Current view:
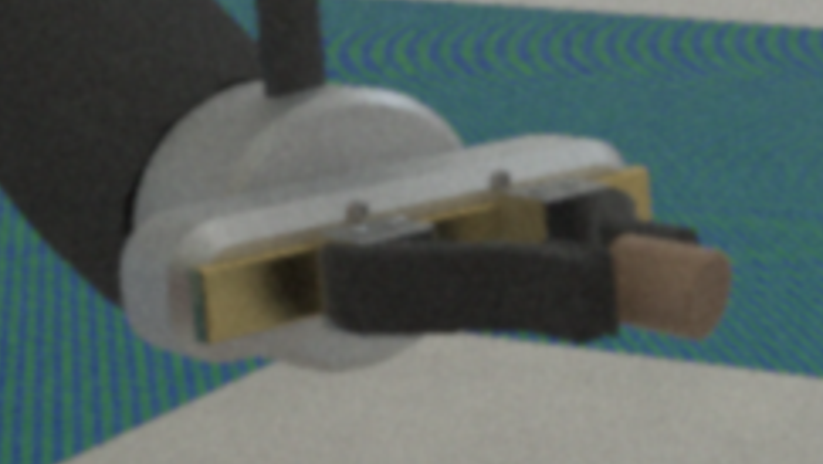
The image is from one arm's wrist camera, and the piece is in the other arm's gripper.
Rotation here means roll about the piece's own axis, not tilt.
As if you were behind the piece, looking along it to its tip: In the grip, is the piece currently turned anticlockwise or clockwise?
Anticlockwise
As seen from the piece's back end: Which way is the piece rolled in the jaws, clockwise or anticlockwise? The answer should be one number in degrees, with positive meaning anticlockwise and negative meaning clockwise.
27
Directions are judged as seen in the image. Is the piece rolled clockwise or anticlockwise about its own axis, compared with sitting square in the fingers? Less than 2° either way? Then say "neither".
Clockwise
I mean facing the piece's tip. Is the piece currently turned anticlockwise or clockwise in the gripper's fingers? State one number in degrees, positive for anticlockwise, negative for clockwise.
-27
